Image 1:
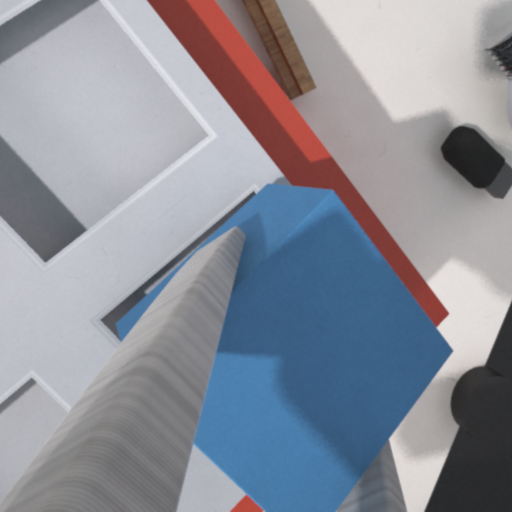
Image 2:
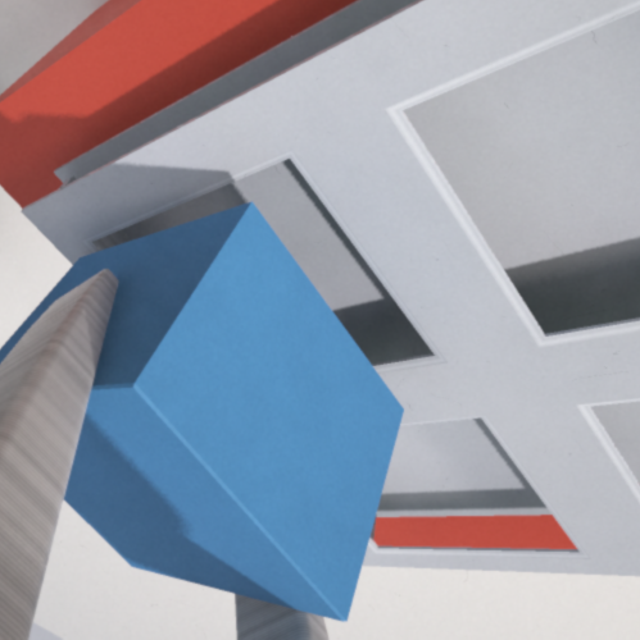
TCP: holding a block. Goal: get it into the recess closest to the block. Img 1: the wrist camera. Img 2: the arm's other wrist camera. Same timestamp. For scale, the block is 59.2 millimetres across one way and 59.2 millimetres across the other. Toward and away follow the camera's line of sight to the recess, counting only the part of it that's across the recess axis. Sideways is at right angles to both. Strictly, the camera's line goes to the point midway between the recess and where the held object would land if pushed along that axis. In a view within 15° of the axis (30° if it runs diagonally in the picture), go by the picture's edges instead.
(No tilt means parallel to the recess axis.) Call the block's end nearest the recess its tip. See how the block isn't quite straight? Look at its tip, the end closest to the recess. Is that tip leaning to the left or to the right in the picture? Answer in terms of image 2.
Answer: Right
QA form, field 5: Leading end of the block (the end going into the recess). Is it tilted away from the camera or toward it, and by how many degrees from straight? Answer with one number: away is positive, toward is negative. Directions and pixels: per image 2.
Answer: -3°
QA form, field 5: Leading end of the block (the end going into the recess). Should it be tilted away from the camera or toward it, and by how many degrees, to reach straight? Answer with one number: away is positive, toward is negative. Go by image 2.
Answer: 3°
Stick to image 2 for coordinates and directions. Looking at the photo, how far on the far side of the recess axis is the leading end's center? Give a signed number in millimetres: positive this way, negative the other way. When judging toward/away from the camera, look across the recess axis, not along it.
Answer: 4.3
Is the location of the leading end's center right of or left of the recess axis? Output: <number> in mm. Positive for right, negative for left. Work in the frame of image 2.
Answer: -3.2
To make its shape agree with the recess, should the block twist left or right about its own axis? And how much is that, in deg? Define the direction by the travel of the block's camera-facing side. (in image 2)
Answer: 1° right
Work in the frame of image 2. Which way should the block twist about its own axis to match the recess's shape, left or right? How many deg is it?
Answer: 1° right
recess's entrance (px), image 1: (240, 320)
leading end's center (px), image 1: (256, 314)
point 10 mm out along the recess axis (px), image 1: (246, 331)
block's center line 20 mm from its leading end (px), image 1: (281, 335)
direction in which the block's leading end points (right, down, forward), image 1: [-0.45, 0.02, 0.89]
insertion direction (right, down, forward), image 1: [-0.32, -0.01, 0.95]
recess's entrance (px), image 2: (253, 298)
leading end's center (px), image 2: (229, 325)
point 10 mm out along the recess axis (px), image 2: (242, 330)
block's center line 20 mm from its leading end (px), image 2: (190, 395)
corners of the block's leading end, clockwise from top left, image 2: (80, 256), (253, 200), (404, 407), (213, 411)
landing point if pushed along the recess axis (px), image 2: (237, 304)
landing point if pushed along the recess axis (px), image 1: (252, 308)
